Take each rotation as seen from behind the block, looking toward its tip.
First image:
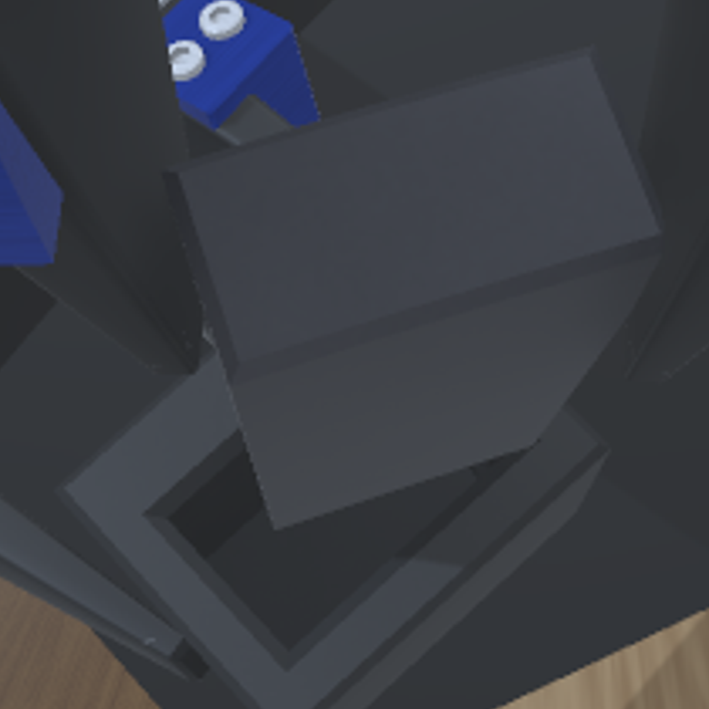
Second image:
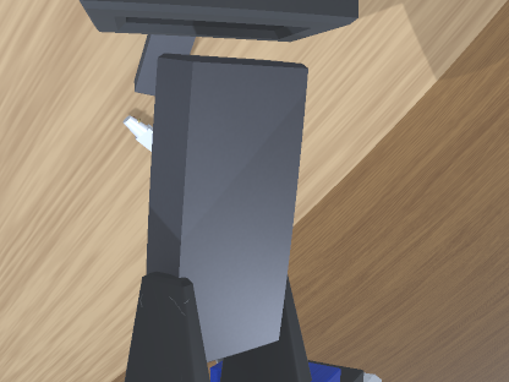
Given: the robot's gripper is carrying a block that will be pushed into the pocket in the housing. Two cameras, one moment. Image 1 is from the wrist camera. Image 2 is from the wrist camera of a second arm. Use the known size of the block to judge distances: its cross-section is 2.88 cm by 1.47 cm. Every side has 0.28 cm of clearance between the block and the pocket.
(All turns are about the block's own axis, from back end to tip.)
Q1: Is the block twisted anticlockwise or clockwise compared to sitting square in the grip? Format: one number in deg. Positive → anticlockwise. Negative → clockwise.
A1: 20
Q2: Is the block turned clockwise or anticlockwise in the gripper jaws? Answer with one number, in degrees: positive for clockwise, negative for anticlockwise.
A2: -20
